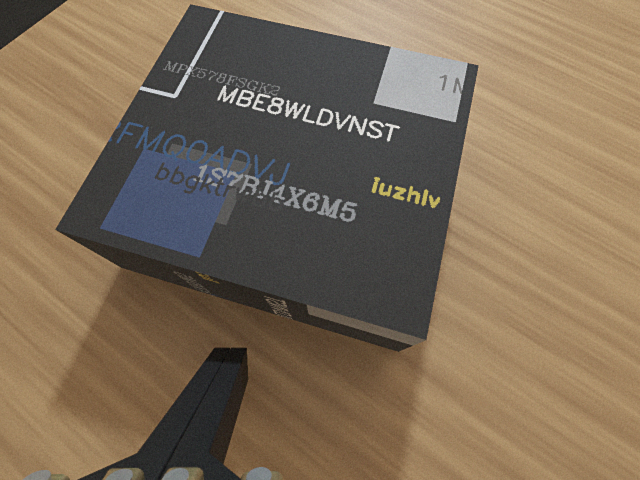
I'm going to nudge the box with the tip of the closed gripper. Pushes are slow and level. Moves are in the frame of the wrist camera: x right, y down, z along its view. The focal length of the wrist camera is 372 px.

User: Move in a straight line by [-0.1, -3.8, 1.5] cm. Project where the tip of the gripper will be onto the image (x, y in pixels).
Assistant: [238, 254]

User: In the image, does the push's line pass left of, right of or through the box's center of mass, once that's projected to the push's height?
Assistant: Left of it

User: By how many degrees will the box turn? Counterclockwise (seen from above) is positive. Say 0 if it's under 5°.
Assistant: -7
